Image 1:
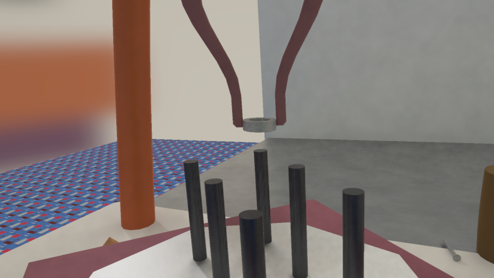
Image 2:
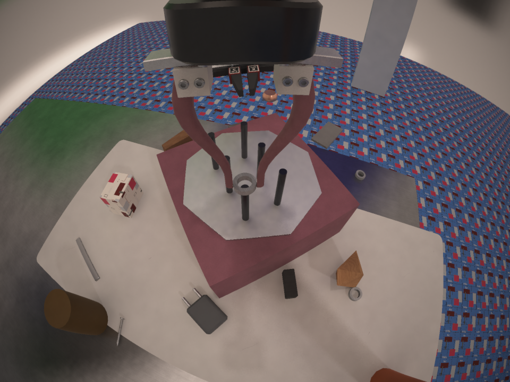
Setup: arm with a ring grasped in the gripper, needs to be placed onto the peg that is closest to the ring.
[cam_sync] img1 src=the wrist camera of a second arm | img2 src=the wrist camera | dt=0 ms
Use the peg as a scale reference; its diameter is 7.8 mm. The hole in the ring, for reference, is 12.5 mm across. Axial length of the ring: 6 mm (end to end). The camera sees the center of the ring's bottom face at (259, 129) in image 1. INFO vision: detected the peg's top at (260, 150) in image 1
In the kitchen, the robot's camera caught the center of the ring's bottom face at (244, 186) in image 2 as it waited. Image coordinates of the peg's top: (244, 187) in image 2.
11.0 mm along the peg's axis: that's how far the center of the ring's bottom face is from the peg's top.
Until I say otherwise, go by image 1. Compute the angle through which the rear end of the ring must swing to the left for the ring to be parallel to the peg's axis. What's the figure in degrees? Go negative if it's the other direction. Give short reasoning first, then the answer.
Bottom at (259, 129)
10 mm back along its center line: (259, 112)
If it were straight, that would be at (258, 112)
The difference has a component of 0.7 px to the right
At about 1.74 px/mm, that's 0.7 / 1.74 = 0.4 mm
Its rear end leans asin(0.4 / 10) = 2° that way, so its bottom points to the left
So: 2
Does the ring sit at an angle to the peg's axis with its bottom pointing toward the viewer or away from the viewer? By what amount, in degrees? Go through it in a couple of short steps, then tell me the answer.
If it were straight, the ring would be seen about 80° from end-on
It's seen about 80° from end-on
Its rear end leans 80 - 80 = 0°
So: 0°
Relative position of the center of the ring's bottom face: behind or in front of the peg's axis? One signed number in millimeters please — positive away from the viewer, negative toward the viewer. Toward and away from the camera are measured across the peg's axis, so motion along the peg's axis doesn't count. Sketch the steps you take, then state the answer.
Image 1: bottom at (259, 129), peg at (260, 150)
Image 2: bottom at (244, 186), peg at (244, 187)
Let g be the gap along the axis, d the offset away from image 1's camera, and s the offset to the right in image 1
s ≈ 0.2 mm
In image 1 it looks 12.1 mm out along the axis: 0.97 g + 0.22 d = 12.1
In image 2 it looks 1.5 mm out along the axis: 0.58 g - 0.81 d - 0.04 s = 1.5
Solving: g = 11.1 mm, d = 6.1 mm
So: 6.1
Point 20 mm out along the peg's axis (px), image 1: (258, 115)
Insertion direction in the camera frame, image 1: [0.06, 0.98, 0.20]
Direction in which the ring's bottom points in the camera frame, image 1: [0.02, 0.98, 0.21]
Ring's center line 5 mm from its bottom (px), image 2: (244, 182)
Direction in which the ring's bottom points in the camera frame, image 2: [0.02, 0.58, 0.82]
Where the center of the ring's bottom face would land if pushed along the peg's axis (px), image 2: (245, 193)
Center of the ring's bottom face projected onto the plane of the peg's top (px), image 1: (260, 148)
